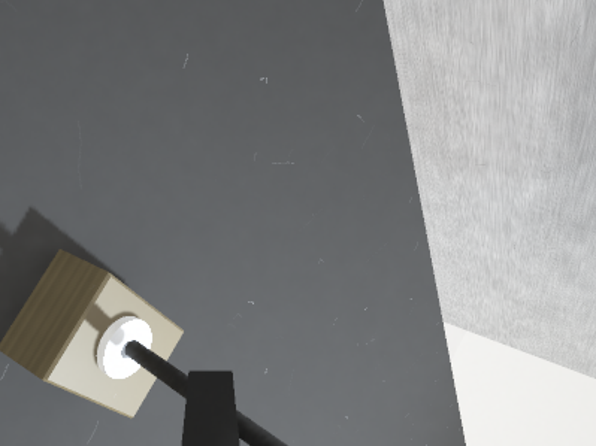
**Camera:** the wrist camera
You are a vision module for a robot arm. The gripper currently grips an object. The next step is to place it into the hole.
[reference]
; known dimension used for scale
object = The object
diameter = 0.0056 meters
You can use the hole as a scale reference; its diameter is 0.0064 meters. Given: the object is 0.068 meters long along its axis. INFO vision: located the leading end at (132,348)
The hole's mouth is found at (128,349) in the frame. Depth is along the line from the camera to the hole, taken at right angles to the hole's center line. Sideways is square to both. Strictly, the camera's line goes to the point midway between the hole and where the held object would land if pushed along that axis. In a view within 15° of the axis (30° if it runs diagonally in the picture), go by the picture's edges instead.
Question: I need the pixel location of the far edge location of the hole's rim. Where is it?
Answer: (133,352)
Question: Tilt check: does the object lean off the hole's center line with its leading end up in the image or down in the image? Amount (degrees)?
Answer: Up, 4°
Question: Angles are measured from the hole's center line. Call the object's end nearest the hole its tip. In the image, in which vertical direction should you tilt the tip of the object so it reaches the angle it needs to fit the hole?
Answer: Down
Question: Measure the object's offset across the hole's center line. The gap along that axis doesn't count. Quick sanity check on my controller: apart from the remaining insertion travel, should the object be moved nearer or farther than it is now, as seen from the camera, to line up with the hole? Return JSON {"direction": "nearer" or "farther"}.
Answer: {"direction": "farther"}
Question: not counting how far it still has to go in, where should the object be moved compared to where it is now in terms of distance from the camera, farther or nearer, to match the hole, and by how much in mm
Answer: farther, 4 mm
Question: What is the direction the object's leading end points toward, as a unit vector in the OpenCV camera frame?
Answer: [-0.67, -0.39, 0.63]
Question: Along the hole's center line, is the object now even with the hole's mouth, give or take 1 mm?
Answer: No
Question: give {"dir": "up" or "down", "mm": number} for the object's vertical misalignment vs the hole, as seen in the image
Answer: {"dir": "up", "mm": 1}
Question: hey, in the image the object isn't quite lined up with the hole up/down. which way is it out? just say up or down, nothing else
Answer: up
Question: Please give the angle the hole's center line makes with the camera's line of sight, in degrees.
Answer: 52°
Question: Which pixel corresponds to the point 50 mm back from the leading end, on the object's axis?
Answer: (247,430)
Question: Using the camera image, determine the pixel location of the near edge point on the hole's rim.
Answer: (123,346)
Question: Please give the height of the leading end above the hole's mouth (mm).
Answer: 4 mm
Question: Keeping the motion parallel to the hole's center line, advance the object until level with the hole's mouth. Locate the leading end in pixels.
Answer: (123,343)
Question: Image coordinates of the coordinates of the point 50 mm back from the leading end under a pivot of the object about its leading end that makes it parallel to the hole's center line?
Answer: (263,422)
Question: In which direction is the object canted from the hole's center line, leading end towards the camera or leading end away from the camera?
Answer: Away
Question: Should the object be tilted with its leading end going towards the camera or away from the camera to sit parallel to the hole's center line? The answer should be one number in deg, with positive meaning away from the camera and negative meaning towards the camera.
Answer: -7
